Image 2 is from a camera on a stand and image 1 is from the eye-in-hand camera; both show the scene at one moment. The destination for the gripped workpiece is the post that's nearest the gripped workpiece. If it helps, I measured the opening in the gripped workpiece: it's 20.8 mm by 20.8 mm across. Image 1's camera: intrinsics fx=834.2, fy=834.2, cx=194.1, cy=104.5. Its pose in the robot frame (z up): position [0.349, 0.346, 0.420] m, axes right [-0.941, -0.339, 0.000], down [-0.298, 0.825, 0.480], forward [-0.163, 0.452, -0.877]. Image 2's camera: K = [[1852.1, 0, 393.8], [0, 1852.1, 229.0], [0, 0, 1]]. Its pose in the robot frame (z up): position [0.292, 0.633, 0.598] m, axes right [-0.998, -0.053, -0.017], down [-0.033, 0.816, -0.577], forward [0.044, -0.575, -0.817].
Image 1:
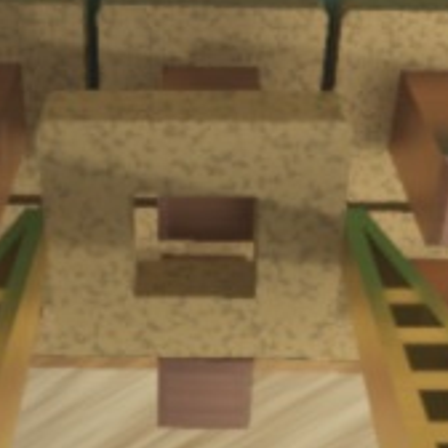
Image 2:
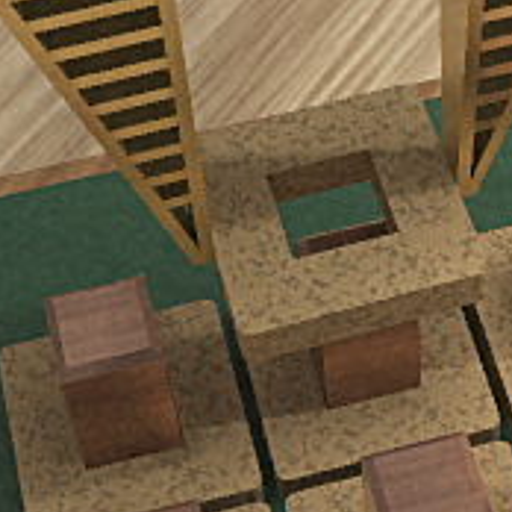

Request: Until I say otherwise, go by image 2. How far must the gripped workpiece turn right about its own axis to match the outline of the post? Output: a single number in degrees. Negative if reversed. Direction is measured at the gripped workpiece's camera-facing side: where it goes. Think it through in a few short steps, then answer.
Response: Across its leading end, its midline runs from [215, 264] to [451, 202]
Matched to the post, that would run from [214, 261] to [452, 204]
So it's rolled about 1° right
So: -1
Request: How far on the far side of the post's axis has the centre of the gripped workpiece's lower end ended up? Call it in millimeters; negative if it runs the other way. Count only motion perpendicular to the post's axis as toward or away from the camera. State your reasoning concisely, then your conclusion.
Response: Image 2: leading end at [334, 233], post at [356, 262]
Image 1: leading end at [194, 212], post at [212, 204]
Let g be the gap along the axis, d the offset away from image 2's camera, and s the offset to the right in image 2
s ≈ -3.9 mm
In image 2 it looks 5.9 mm out along the axis: 0.56 g + 0.83 d + 0.01 s = 5.9
In image 1 it looks 1.2 mm out along the axis: 0.58 g - 0.79 d + 0.21 s = 1.2
Solving: g = 6.9 mm, d = 2.5 mm
So: 2.5
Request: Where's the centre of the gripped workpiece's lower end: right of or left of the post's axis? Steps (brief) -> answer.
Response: Leading end at [334, 233], post at [356, 262]
Gap along the axis ≈ 6.9 mm
Pushed straight on, it lands at [335, 253]
Its miss has a component of 19.8 px left
Scale that way ≈ 5.06 px/mm
Offset = 19.8 / 5.06 = 3.9 mm
So: Left
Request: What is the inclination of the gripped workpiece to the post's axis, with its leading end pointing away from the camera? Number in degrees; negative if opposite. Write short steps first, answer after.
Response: If it were straight, the gripped workpiece would be seen about 35° from end-on
It's seen about 35° from end-on
Its rear end leans 35 - 35 = 0°
So: 0
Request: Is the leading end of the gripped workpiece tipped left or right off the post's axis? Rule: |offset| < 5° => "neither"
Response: neither
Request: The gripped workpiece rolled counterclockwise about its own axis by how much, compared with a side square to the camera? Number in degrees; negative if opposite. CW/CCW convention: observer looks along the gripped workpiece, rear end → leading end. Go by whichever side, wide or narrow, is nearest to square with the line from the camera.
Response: 12
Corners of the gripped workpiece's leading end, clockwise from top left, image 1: [44, 89], [345, 90], [323, 317], [66, 316]
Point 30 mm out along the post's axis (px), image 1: [216, 321]
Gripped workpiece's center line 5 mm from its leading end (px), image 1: [194, 230]
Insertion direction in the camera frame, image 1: [0.00, -0.48, 0.88]
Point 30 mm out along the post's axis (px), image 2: [350, 170]
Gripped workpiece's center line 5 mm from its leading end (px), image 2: [333, 218]
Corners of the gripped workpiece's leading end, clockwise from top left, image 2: [186, 169], [415, 112], [489, 300], [245, 365]
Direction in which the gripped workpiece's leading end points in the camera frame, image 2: [0.02, 0.58, 0.82]
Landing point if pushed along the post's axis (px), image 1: [194, 189]
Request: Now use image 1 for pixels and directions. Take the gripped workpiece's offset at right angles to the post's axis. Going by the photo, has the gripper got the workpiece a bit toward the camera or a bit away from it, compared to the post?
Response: A bit toward the camera, 3.4 mm.
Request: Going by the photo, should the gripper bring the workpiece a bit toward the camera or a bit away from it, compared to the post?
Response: A bit away from the camera, 3.4 mm.
